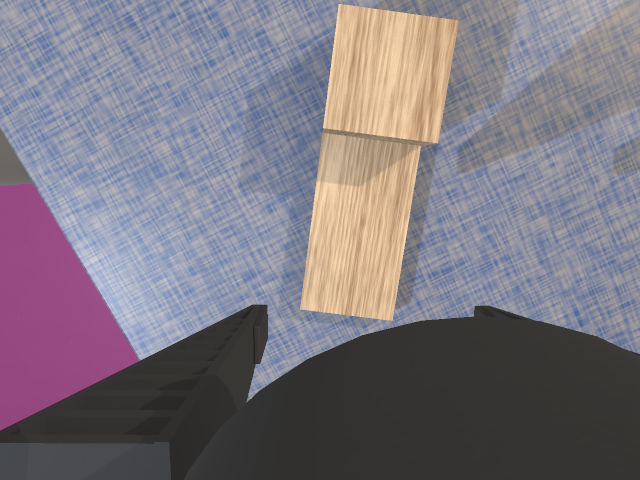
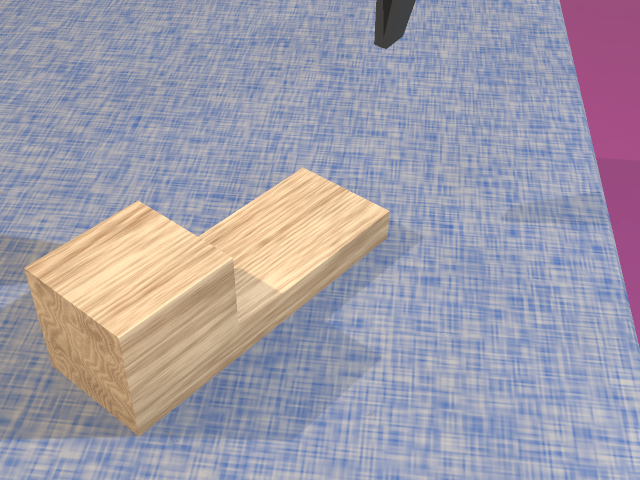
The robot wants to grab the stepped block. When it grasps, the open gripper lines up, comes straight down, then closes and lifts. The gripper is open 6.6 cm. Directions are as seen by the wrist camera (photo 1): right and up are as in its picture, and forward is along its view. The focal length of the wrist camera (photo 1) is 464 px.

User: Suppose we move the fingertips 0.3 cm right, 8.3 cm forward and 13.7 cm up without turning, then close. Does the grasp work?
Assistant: No
